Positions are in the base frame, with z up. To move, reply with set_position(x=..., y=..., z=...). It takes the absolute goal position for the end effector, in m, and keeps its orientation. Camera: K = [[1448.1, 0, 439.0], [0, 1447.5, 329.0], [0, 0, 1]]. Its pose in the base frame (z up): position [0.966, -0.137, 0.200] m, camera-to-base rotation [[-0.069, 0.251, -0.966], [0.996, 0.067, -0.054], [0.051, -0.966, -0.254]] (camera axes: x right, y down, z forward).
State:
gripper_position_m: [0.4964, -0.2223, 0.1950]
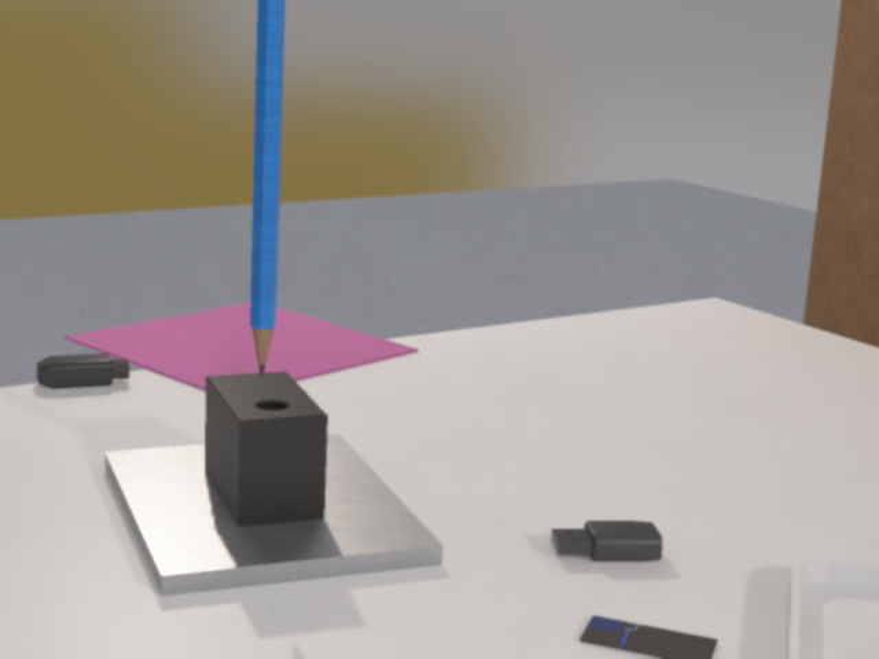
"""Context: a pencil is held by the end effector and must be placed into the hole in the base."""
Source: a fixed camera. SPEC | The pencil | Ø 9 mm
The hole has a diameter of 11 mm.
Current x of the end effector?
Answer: 0.4964 m
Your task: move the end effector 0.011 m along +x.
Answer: set_position(x=0.5074, y=-0.2223, z=0.1950)
